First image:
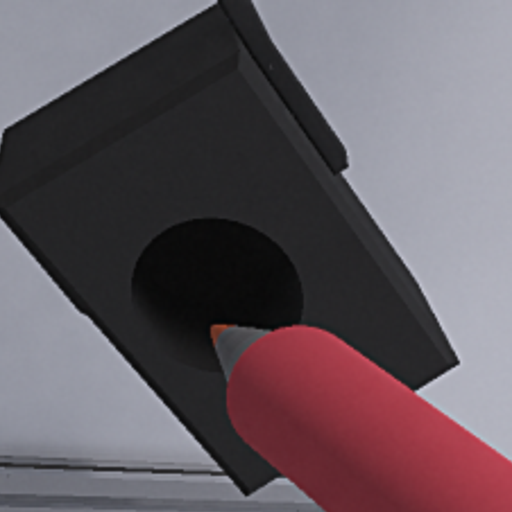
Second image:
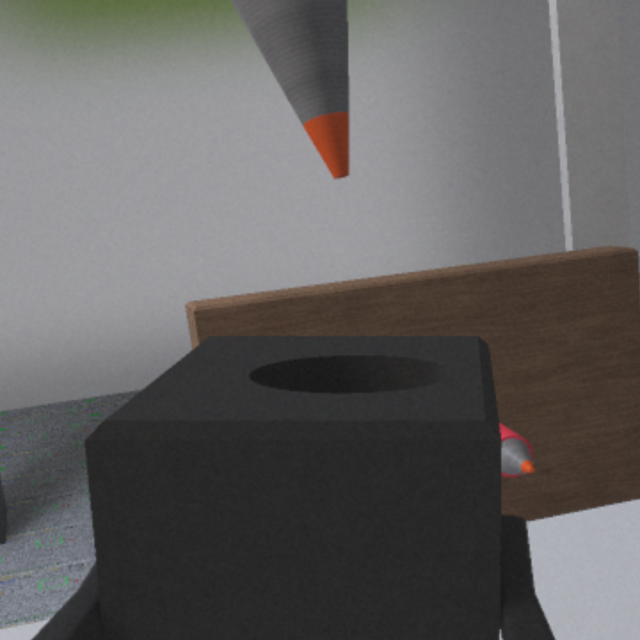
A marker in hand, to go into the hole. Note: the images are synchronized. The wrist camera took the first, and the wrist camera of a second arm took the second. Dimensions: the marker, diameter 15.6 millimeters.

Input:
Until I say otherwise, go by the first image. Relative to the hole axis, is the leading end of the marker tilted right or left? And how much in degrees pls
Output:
Left, 19 degrees

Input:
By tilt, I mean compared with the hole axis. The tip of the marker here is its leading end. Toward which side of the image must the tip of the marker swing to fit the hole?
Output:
Right
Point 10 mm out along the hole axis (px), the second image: (348, 275)
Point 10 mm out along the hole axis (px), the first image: (223, 321)

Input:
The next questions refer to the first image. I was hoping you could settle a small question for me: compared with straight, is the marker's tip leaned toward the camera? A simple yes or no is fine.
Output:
Yes
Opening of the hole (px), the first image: (219, 297)
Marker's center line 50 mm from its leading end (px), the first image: (415, 486)
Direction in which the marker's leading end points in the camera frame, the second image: [0.26, 0.96, 0.11]
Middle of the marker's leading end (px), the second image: (341, 176)
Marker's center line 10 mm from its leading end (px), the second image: (313, 74)
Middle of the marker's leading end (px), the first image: (216, 330)

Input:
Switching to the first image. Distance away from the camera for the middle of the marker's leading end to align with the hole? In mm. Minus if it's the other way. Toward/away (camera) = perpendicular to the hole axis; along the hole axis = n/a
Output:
+2

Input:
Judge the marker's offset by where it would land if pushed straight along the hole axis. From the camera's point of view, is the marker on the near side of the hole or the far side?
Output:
The near side.
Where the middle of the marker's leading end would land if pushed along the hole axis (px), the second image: (347, 377)
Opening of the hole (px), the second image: (350, 372)
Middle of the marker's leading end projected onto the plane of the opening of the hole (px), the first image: (208, 281)

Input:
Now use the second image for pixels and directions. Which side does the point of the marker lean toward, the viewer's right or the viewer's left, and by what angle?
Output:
The viewer's right, 14°
